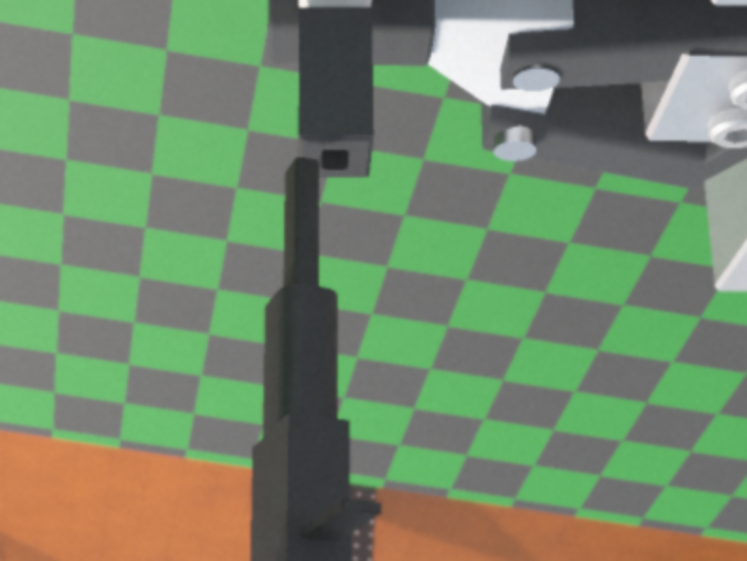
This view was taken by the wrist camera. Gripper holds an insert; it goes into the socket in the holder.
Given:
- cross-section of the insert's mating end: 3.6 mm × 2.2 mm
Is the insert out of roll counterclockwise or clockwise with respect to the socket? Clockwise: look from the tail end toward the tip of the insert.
Clockwise
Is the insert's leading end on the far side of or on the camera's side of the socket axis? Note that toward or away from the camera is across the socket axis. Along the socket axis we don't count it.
Camera's side
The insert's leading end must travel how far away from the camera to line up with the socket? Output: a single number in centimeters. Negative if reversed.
0.4
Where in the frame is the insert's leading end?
(301, 166)
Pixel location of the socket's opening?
(334, 159)
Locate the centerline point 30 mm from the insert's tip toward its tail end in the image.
(298, 517)
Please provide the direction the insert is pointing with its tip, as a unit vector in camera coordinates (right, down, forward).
[0.01, -0.91, 0.41]
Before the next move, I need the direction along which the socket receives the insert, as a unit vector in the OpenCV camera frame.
[0.01, -0.91, 0.41]
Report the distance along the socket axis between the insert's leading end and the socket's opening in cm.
0.2 cm
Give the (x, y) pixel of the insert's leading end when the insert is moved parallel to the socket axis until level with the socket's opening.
(302, 141)
